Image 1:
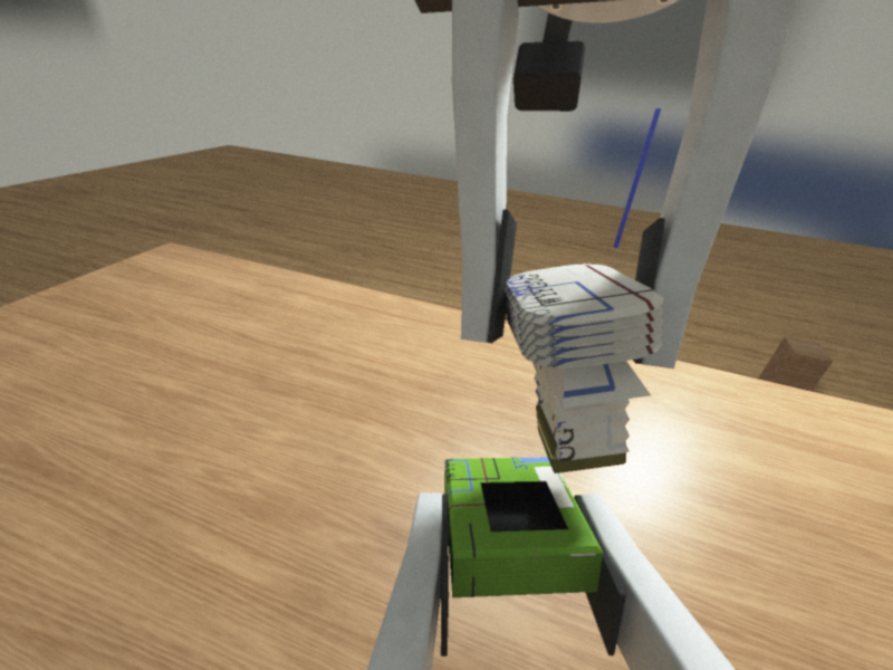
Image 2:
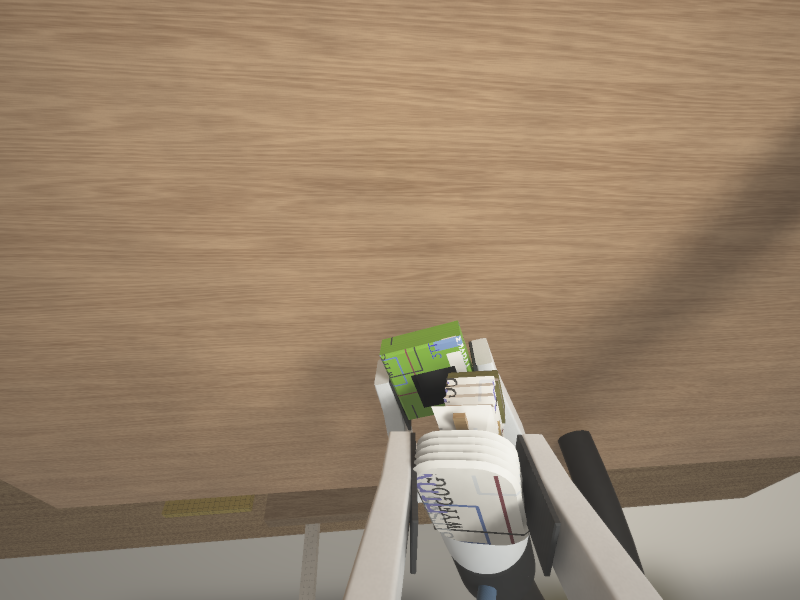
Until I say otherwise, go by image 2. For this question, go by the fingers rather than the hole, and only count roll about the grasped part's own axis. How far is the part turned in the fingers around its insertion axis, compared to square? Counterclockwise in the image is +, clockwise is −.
17°

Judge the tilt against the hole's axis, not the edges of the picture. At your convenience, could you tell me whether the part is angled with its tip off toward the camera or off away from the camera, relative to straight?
Toward

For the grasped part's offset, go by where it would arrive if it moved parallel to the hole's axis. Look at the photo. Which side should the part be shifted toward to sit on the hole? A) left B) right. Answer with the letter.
A

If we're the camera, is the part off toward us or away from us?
toward us

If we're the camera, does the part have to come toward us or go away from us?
away from us

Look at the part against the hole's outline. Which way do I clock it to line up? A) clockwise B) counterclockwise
B

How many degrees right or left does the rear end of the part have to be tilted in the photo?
9° right.

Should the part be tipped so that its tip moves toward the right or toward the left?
Its tip should move toward the left.

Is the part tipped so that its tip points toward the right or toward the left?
Its tip points toward the right.
